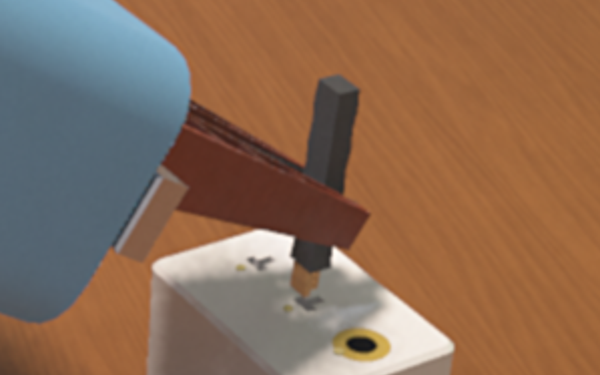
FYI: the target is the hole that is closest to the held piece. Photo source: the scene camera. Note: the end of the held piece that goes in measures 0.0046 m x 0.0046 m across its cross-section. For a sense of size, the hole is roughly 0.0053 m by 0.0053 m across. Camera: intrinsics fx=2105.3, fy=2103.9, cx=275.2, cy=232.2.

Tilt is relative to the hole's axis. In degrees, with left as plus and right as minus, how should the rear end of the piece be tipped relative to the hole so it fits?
+3°
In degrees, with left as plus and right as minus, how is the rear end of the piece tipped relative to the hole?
-3°
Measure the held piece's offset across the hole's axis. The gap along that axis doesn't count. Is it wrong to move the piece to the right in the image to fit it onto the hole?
No
